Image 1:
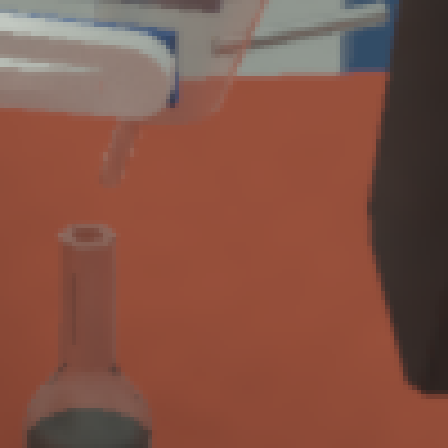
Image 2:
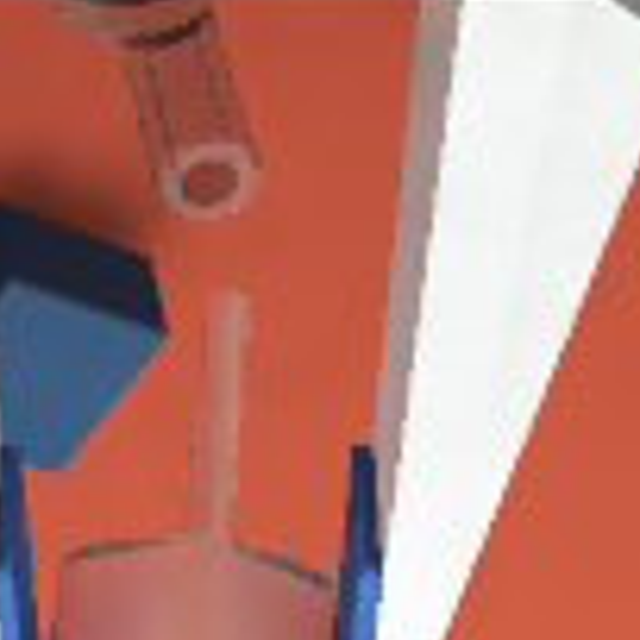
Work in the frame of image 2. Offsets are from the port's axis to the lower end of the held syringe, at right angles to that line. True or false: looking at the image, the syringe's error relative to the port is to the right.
False
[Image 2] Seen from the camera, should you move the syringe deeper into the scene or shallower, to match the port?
Shallower
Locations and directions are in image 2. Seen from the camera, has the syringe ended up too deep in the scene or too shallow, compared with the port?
Too deep
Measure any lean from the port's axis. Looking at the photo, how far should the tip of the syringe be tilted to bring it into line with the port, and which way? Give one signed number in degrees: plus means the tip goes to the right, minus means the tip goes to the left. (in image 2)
-20°
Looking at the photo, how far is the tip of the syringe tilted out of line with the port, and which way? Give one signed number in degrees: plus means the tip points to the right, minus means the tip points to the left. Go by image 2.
20°
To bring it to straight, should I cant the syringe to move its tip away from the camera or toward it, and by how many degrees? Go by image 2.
Tip away from the camera, 17°
